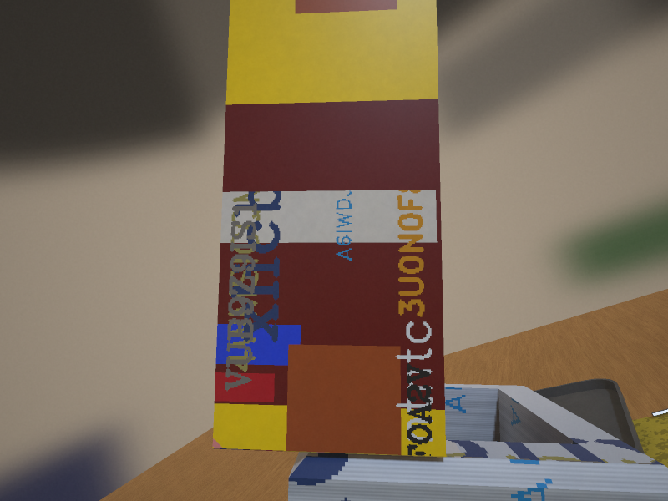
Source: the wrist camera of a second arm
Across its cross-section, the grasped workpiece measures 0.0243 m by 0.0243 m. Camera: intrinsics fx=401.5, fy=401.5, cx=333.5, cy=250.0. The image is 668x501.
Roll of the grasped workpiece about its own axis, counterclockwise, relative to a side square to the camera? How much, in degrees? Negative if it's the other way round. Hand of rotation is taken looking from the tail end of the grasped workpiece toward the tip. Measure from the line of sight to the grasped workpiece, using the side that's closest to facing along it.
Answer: -4
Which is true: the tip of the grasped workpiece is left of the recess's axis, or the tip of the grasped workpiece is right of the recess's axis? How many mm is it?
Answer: Left, 14 mm
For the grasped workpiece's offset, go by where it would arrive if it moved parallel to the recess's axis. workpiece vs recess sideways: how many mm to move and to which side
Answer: 14 mm, right
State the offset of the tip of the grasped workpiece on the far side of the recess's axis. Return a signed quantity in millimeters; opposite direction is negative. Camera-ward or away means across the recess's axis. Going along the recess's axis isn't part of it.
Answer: -8
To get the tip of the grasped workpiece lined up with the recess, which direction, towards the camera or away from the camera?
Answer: Away
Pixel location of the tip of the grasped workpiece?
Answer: (335,417)
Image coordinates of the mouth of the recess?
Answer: (435,407)
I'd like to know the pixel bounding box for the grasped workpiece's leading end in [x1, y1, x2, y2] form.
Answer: [212, 393, 446, 457]
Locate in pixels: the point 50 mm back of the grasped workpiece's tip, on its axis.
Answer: (337,64)
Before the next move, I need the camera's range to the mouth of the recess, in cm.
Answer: 6.6 cm
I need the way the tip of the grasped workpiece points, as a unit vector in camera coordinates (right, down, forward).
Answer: [-0.01, 0.99, -0.11]
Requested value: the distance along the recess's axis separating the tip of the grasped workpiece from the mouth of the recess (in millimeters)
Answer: 0 mm
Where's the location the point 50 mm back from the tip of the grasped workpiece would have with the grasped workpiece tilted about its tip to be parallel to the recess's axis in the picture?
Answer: (337,64)
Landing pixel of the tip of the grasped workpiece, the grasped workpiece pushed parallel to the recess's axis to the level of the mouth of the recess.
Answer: (334,420)
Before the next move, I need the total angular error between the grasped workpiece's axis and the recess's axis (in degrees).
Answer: 0°
